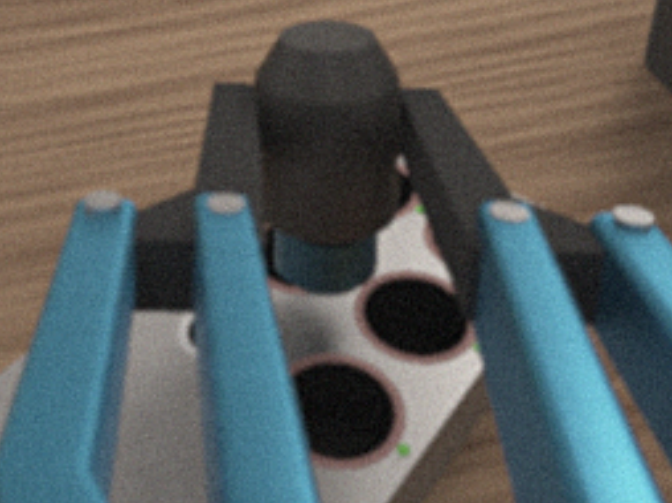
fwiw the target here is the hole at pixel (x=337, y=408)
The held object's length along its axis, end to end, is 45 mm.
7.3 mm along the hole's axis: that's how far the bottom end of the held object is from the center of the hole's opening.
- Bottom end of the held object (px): (325, 276)
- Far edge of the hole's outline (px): (338, 361)
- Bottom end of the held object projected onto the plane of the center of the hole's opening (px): (324, 306)
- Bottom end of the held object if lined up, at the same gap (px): (338, 376)

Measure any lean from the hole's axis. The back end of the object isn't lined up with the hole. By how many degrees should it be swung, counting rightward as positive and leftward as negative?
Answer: +2°

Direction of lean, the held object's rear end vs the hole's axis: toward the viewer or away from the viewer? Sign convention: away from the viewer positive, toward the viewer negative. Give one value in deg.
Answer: +11

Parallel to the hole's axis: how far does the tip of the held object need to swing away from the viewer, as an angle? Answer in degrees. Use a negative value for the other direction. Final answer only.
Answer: +11

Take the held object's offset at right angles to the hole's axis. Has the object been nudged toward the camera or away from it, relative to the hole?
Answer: Away from it
